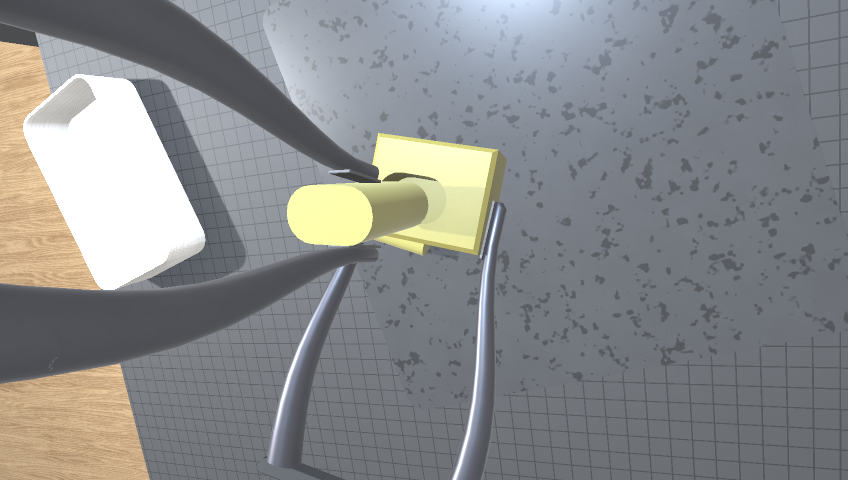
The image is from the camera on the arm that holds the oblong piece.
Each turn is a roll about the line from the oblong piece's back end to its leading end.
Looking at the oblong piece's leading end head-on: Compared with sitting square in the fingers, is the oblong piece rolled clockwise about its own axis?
no
